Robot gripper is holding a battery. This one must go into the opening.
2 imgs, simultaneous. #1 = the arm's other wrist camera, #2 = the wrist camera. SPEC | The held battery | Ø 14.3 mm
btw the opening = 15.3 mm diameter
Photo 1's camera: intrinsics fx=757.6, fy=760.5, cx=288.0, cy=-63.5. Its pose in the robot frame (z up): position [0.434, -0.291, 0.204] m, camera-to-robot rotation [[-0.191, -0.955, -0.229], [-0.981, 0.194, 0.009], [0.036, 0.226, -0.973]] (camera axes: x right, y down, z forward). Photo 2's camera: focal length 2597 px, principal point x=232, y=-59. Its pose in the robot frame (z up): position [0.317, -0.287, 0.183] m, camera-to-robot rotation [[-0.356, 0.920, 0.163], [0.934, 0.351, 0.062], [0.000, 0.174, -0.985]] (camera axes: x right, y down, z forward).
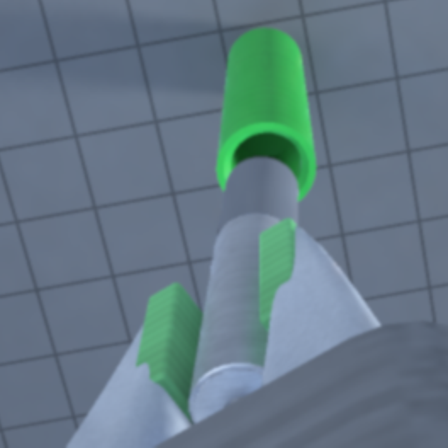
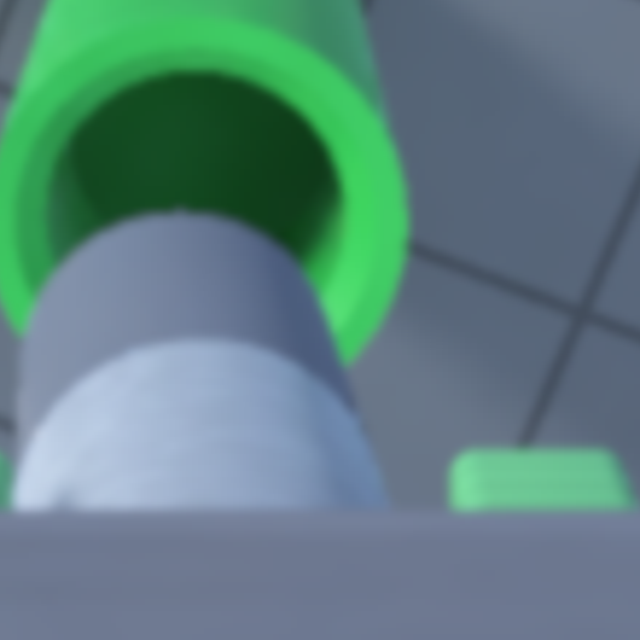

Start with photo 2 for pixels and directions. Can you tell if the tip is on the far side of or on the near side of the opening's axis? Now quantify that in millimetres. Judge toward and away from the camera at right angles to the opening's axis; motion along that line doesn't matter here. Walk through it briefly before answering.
Photo 2: tip at x=178, y=363, opening at x=195, y=224
Photo 1: tip at x=261, y=188, opening at x=266, y=168
Let g be the gap along the axis, d the offset away from photo 2's camera, and s the offset to the right in photo 2
s ≈ -0.4 mm
In photo 2 it looks 6.3 mm out along the axis: 0.28 g + 0.96 d + 0.01 s = 6.3
In photo 1 it looks 3.8 mm out along the axis: 0.5 g - 0.76 d + 0.41 s = 3.8
Solving: g = 12.4 mm, d = 2.9 mm
So: far side, 2.9 mm

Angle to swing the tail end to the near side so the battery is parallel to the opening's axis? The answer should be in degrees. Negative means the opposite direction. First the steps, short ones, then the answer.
If it were straight, the battery would be seen about 19° from end-on
It's seen about 19° from end-on
Its tail end leans 19 - 19 = 0°
So: 0
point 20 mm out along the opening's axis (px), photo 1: x=267, y=224
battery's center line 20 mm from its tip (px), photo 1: x=255, y=257
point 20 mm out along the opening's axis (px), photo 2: x=188, y=357
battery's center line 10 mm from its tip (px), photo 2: x=188, y=442
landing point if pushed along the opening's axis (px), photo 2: x=183, y=280
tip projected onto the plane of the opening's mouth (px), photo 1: x=261, y=156

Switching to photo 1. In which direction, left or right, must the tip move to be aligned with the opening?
right

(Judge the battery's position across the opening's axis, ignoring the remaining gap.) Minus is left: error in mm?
-1.0 mm
